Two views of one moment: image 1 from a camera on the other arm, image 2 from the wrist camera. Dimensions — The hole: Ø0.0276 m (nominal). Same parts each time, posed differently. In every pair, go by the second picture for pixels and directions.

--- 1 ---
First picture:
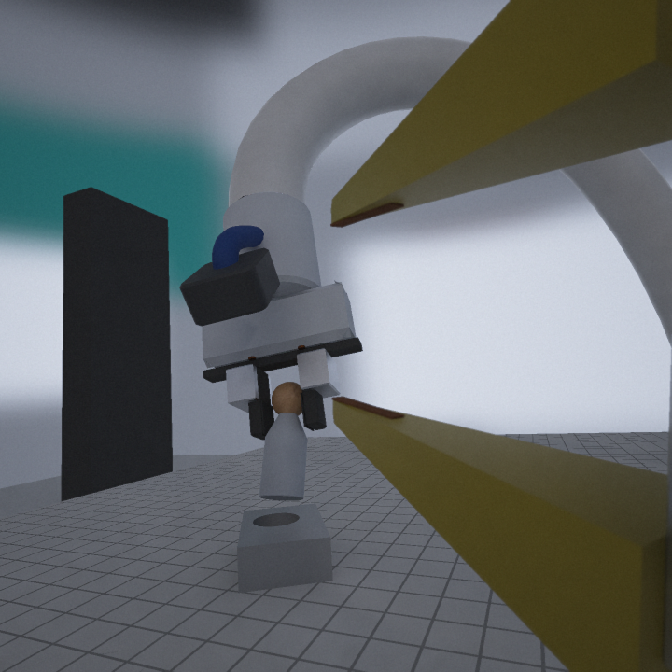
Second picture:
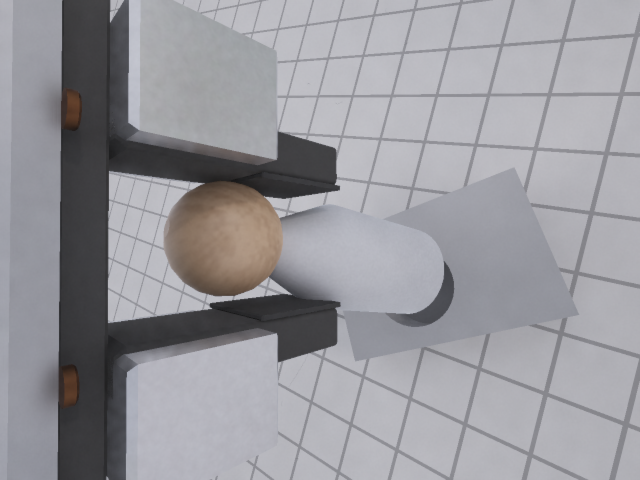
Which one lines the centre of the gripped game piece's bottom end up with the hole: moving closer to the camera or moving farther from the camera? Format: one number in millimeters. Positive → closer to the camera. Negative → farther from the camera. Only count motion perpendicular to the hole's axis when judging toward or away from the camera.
-1
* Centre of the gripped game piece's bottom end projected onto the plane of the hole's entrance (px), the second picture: (417, 273)

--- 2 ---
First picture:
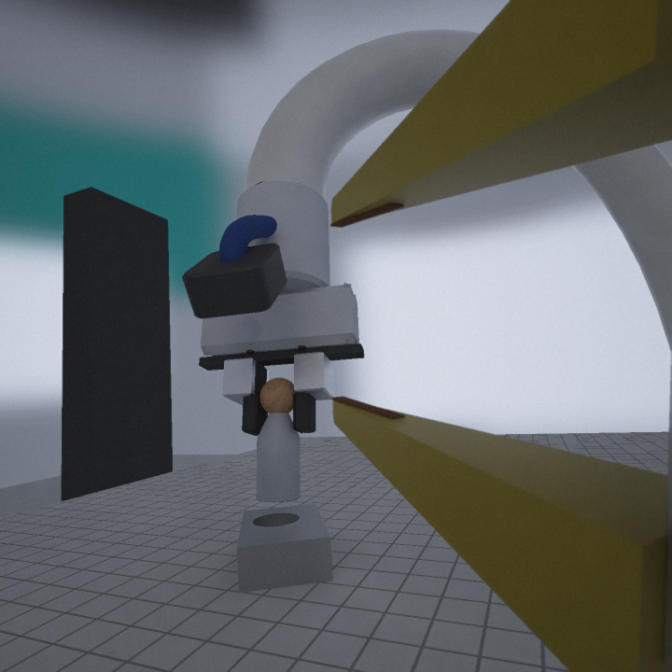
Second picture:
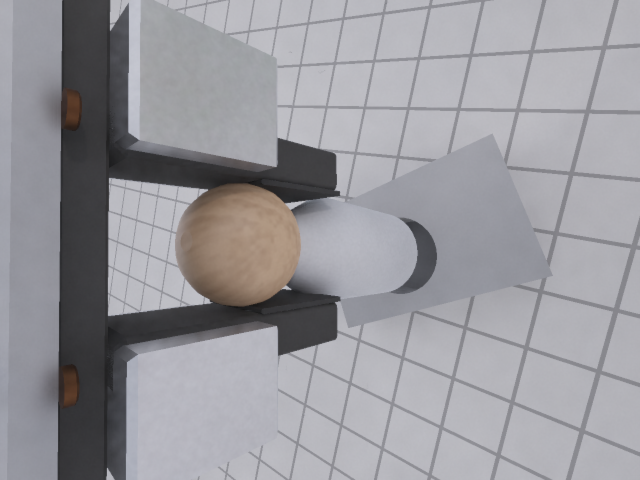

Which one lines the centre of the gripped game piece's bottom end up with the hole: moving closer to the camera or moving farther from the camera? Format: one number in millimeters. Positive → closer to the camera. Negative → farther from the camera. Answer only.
2
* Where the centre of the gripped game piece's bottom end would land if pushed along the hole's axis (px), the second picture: (391, 252)

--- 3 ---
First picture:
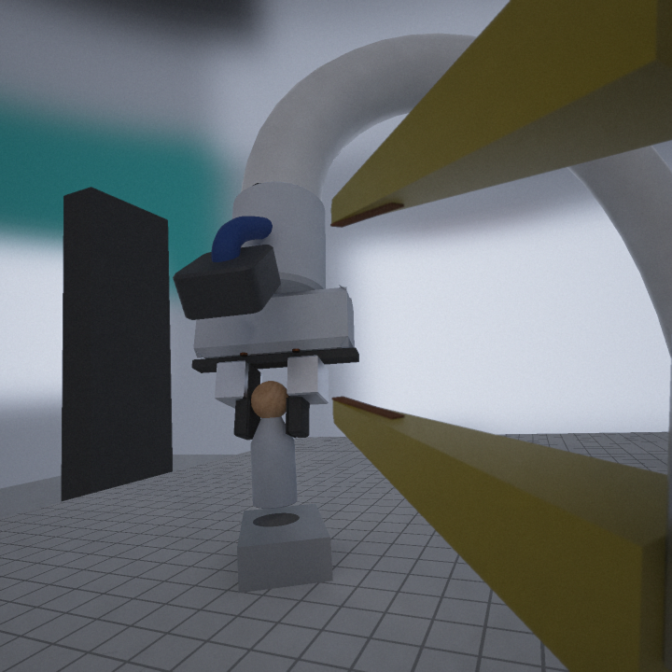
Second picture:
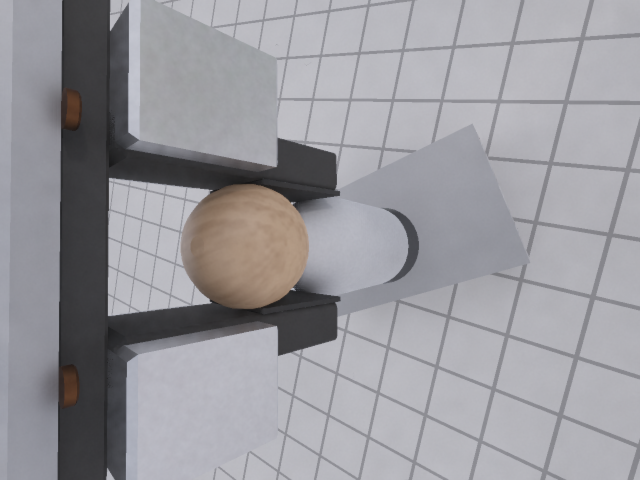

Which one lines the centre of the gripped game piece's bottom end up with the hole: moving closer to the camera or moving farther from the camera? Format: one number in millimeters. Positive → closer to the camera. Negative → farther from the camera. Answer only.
0
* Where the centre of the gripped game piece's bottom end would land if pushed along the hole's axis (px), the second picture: (380, 245)
